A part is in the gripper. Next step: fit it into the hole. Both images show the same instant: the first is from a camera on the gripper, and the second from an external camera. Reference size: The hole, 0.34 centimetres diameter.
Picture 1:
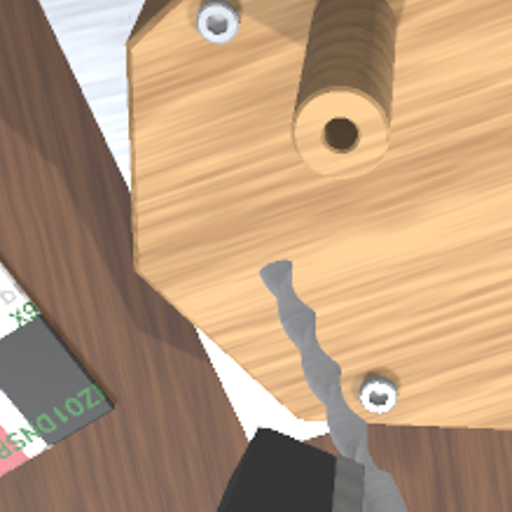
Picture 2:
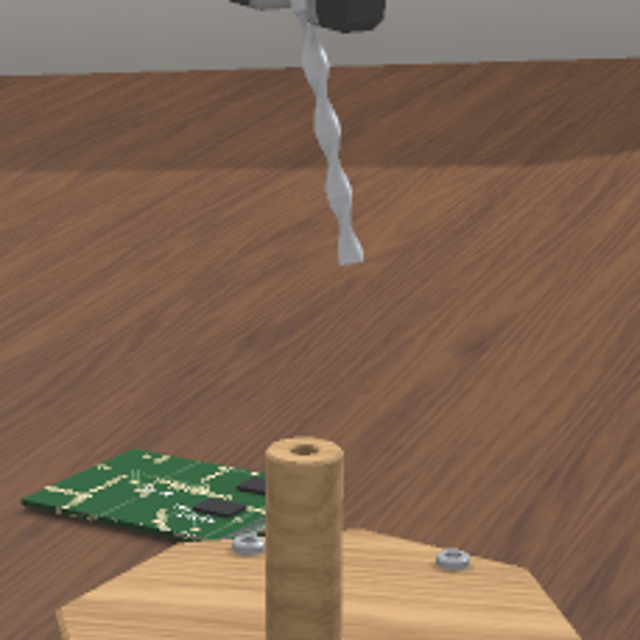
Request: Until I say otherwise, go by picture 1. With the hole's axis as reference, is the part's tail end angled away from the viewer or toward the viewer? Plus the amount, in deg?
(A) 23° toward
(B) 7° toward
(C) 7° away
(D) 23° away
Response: C

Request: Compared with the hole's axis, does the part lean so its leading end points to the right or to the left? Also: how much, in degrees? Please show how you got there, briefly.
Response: Leading end at (275, 267)
30 mm back along its center line: (376, 490)
If it were straight, that would be at (243, 446)
The difference has a component of 139.0 px to the right
At about 13.67 px/mm, that's 139.0 / 13.67 = 10.2 mm
Its tail end leans asin(10.2 / 30) = 20° that way, so its leading end points to the left
So: Left, 20°

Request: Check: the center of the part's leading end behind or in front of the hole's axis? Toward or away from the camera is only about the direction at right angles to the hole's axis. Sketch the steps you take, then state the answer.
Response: Picture 1: leading end at (275, 267), hole at (340, 134)
Picture 2: leading end at (352, 263), hole at (304, 449)
Let g be the gap along the axis, d the offset away from picture 1's camera, and s the offset to the right in picture 1
s ≈ -4.0 mm
In picture 1 it looks 12.1 mm out along the axis: 0.37 g + 0.93 d + 0.03 s = 12.1
In picture 2 it looks 21.9 mm out along the axis: 0.94 g + 0.26 d + 0.22 s = 21.9
Solving: g = 23.1 mm, d = 3.9 mm
So: Behind

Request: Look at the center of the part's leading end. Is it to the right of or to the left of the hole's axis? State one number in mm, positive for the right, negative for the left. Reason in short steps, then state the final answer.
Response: Leading end at (275, 267), hole at (340, 134)
Gap along the axis ≈ 23.1 mm
Pushed straight in, it lands at (293, 165)
Its miss has a component of 41.4 px to the left
Scale that way ≈ 10.34 px/mm
Offset = 41.4 / 10.34 = 4.0 mm
So: -4.0
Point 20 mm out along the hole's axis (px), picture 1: (329, 218)
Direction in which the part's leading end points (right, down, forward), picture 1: [-0.31, -0.61, 0.73]
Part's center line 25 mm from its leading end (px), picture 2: (312, 48)
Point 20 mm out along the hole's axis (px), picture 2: (304, 290)
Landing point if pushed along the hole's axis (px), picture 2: (350, 448)

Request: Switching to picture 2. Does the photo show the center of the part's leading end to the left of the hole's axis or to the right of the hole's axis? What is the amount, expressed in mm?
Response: Right, 5.6 mm
